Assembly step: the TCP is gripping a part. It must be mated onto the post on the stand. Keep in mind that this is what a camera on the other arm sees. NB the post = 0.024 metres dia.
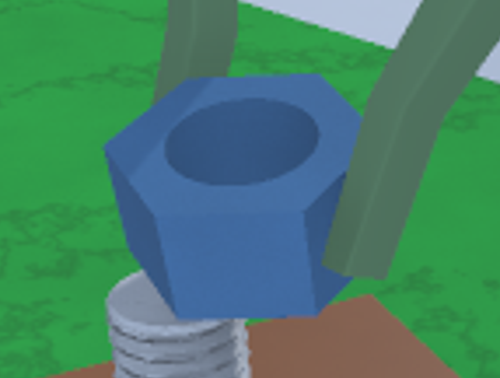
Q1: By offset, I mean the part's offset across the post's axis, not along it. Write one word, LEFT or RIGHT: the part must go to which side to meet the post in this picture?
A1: LEFT
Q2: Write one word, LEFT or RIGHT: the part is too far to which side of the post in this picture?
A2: RIGHT
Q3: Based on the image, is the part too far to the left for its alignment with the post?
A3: No
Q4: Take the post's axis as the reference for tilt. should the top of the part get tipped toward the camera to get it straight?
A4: no
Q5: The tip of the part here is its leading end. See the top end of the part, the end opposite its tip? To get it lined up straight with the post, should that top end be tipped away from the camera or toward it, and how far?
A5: Away from the camera, 9.6 degrees.
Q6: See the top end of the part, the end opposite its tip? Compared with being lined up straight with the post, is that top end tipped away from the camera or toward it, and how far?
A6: Toward the camera, 9.6 degrees.
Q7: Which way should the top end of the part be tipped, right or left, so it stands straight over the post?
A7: It should be tipped right.
